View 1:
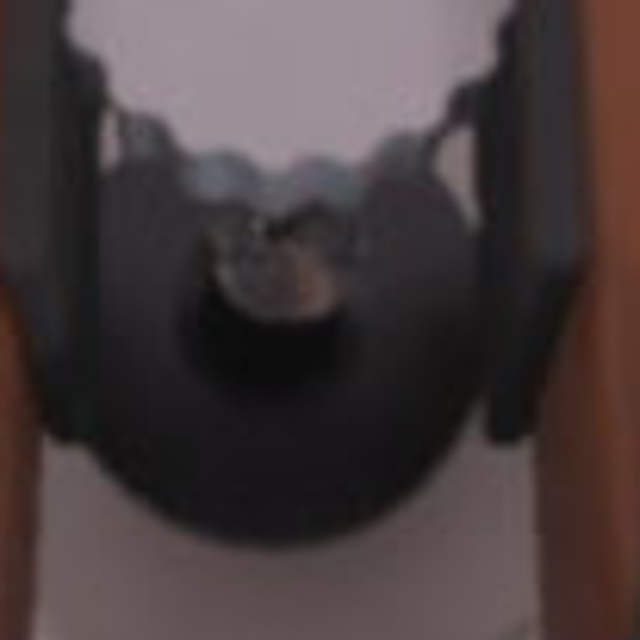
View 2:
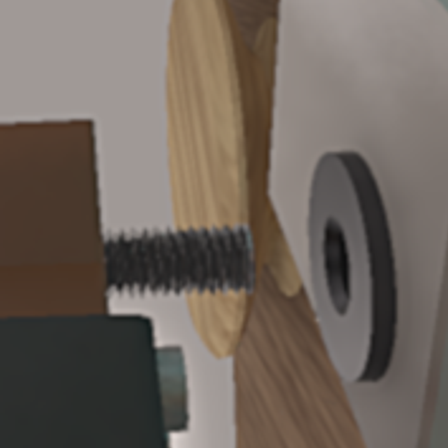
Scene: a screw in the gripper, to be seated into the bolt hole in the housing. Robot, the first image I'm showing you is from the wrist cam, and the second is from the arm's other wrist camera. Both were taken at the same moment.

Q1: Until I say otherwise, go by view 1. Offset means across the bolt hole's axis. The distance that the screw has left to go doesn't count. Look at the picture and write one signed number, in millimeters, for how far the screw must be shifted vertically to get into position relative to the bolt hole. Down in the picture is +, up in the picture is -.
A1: +1 mm
